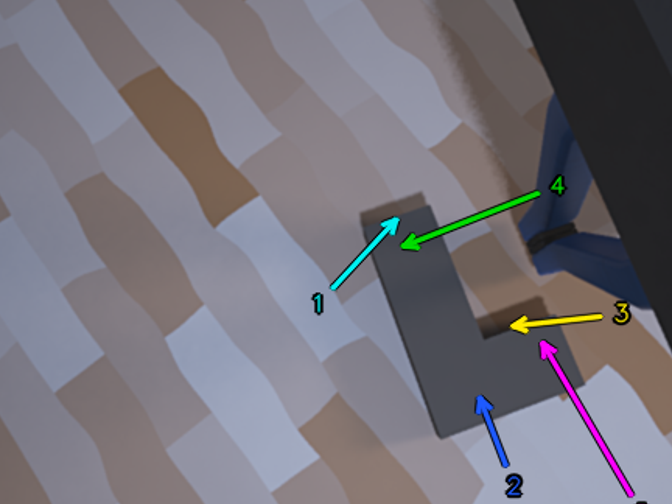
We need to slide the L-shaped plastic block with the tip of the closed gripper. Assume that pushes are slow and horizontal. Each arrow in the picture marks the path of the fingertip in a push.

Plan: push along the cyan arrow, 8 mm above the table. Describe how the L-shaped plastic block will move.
It slides, and turns clockwise by about 20° (seen from above).
